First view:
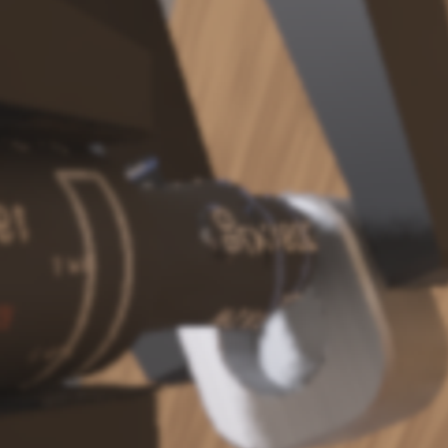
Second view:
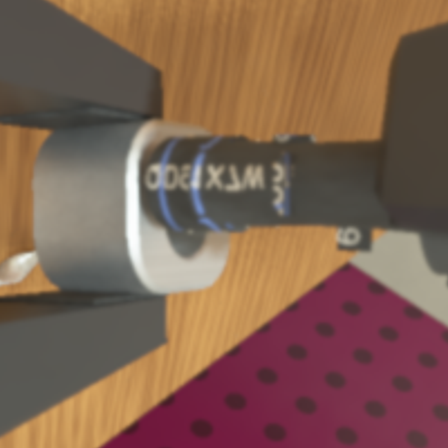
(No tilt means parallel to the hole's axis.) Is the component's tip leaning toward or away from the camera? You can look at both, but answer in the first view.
It's leaning toward the camera.
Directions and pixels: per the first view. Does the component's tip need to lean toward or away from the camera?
It needs to lean away from the camera.
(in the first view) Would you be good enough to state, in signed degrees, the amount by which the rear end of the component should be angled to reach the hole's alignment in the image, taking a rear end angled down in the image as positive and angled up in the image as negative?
-2°
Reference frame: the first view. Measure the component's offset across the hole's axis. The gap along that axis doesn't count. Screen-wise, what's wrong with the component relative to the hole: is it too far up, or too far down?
It's too far up on the screen.
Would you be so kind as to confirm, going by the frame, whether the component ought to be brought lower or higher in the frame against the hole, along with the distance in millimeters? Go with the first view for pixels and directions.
Lower, 8.4 mm
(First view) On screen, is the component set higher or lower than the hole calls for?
higher
